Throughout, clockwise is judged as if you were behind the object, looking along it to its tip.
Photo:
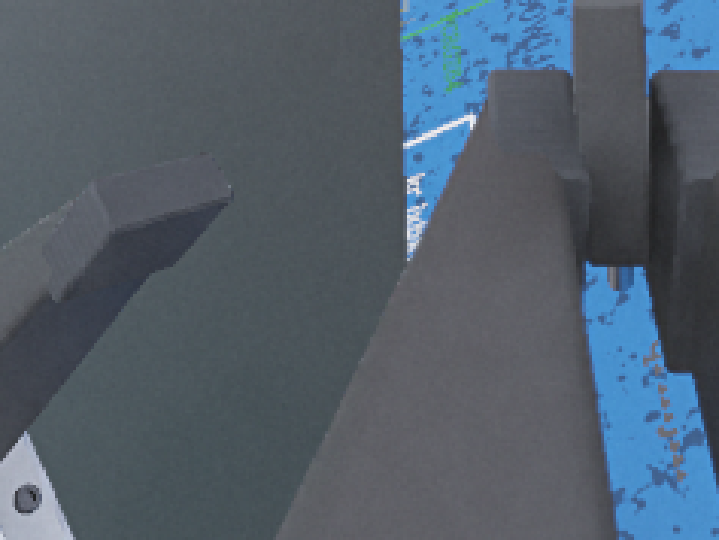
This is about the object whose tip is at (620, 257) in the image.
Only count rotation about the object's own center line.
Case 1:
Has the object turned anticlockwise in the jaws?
No
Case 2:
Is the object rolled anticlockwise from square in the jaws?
No
